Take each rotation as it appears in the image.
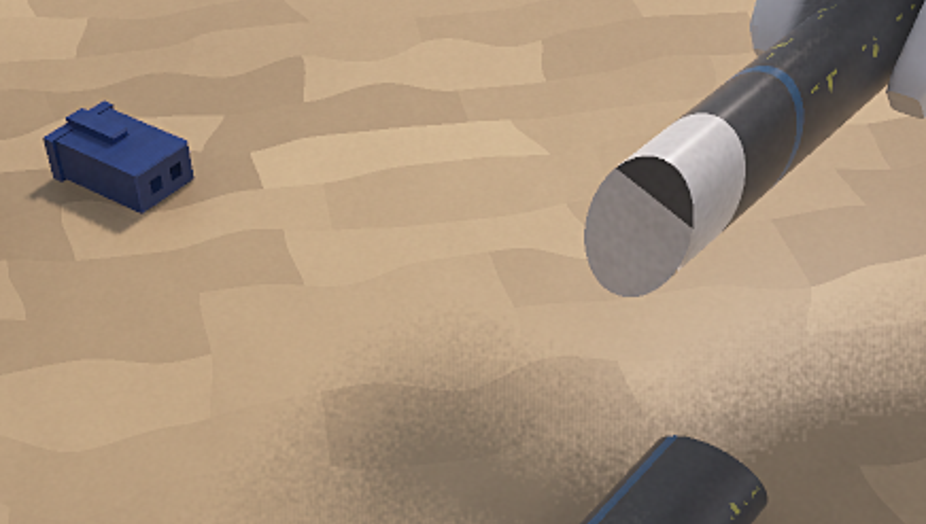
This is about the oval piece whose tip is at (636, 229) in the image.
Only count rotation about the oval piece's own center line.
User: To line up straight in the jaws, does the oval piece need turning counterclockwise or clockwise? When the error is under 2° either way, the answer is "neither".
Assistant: counterclockwise
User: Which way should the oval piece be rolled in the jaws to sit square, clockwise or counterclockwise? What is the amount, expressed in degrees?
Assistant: 18.0° counterclockwise
